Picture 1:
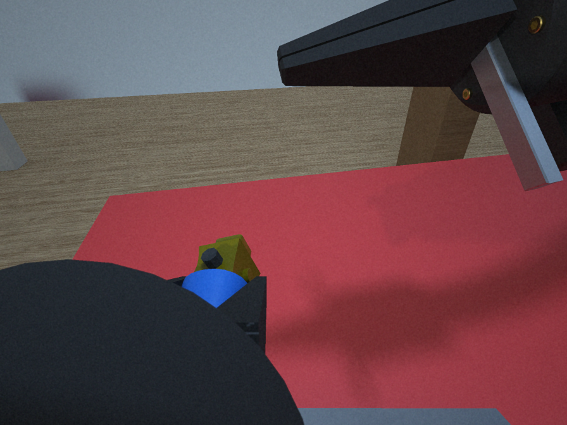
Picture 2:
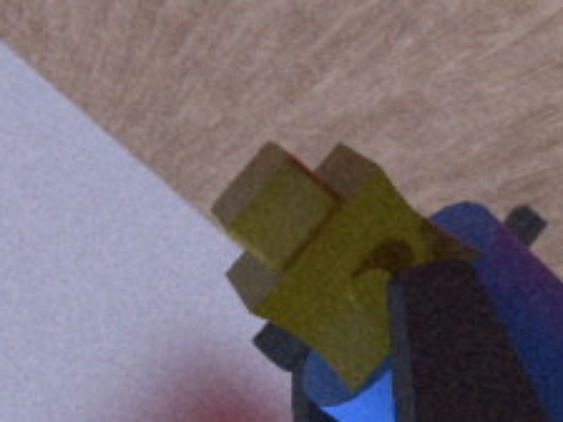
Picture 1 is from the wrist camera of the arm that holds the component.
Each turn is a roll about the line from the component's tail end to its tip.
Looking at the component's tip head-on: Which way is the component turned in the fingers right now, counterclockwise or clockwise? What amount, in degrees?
clockwise, 16°

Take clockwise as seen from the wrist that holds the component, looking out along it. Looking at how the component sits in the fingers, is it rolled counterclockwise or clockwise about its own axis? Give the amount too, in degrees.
counterclockwise, 16°

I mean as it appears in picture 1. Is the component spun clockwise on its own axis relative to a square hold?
no

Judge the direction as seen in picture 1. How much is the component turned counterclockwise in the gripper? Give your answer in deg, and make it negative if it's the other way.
16
